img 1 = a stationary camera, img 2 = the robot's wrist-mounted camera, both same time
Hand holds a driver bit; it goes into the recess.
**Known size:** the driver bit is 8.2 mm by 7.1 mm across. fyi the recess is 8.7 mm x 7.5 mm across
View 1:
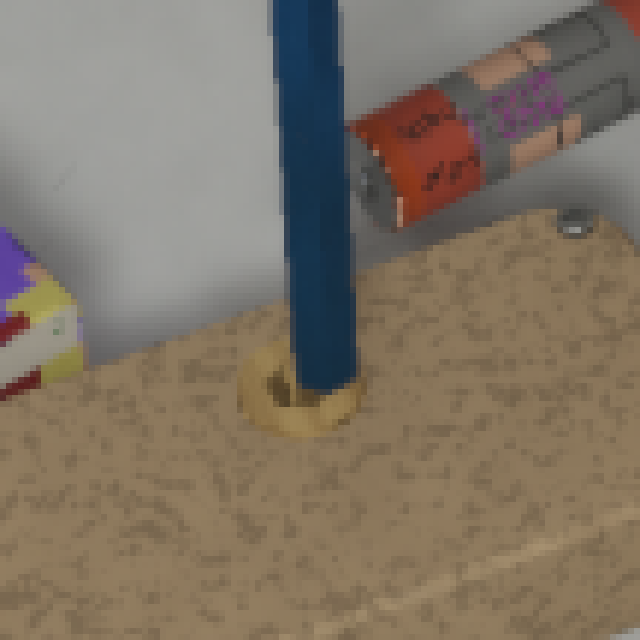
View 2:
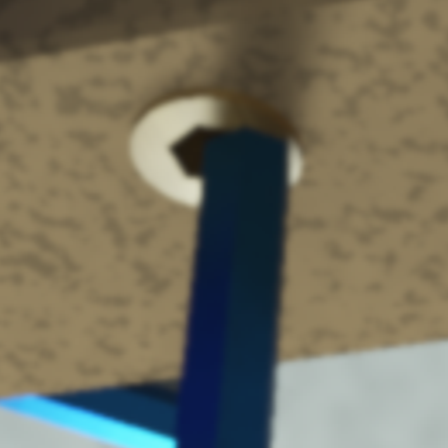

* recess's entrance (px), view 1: [300, 383]
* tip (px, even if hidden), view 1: [325, 372]
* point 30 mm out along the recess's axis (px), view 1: [278, 193]
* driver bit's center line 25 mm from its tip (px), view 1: [316, 212]
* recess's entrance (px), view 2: [215, 156]
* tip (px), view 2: [249, 152]
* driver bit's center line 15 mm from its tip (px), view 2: [237, 292]
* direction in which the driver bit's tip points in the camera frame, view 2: [0.00, -0.79, 0.61]
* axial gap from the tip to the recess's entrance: 0.3 mm
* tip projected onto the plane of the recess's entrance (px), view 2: [249, 150]
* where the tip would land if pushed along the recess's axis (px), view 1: [325, 373]
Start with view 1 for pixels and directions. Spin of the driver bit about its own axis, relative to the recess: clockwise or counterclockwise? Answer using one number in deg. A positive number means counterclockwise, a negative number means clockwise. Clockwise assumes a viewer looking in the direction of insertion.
-16
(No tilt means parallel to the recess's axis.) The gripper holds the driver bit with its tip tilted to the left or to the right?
The tip is tilted to the left.
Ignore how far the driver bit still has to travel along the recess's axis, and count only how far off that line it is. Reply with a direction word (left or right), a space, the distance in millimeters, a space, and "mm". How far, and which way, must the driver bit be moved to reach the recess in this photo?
left 2.9 mm
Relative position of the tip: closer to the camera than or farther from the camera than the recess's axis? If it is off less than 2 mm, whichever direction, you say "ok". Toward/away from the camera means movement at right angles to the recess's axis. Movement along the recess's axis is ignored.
ok
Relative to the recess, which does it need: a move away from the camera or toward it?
toward
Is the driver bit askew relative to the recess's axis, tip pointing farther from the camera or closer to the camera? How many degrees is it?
1 degree closer
